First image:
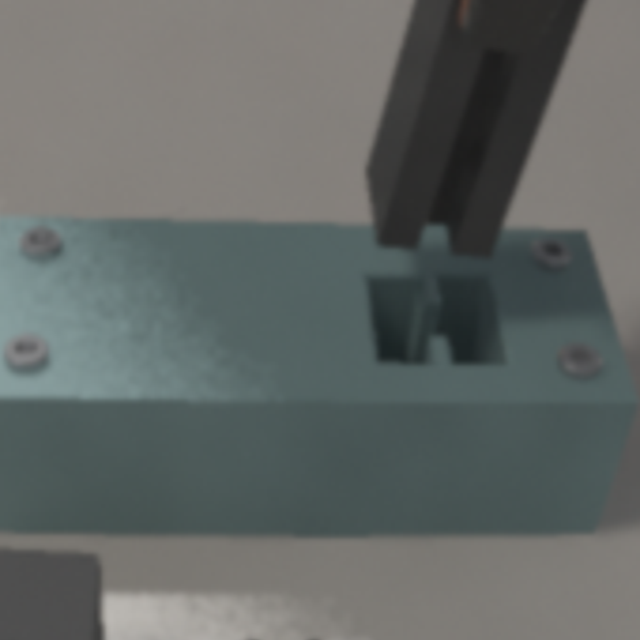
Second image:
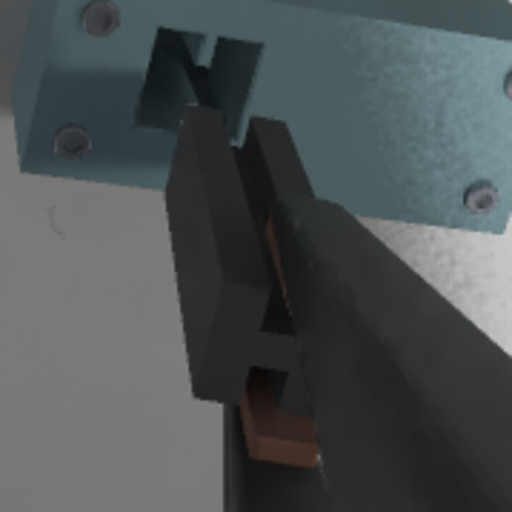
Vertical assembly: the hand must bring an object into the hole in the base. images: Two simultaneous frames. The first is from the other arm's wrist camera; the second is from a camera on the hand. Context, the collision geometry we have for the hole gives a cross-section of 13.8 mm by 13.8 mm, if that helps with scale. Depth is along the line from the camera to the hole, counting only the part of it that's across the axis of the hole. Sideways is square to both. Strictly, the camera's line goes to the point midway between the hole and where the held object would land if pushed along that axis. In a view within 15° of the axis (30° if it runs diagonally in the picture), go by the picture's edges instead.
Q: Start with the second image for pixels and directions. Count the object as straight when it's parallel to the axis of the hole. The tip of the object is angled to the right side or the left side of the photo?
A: It is angled to the right side.
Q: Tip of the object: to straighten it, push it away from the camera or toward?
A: Toward
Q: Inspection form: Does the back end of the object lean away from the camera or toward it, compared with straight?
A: The back end leans 6° toward the camera.
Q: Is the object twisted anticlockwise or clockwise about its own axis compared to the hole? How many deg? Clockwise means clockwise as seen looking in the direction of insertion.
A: 1 deg anticlockwise
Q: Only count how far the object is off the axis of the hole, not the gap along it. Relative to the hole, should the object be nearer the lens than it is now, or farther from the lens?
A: Nearer
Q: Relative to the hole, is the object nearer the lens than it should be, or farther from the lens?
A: Farther
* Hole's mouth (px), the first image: [436, 316]
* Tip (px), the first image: [426, 213]
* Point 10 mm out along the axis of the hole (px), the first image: [448, 245]
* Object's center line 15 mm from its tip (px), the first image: [464, 99]
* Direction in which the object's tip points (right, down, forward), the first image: [-0.22, 0.71, 0.67]
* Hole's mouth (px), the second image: [198, 85]
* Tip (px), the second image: [224, 158]
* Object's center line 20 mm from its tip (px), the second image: [247, 245]
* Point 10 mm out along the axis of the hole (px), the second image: [215, 123]
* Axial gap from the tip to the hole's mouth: 11 mm
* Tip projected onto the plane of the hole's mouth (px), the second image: [205, 116]
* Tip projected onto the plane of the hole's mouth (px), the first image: [413, 291]
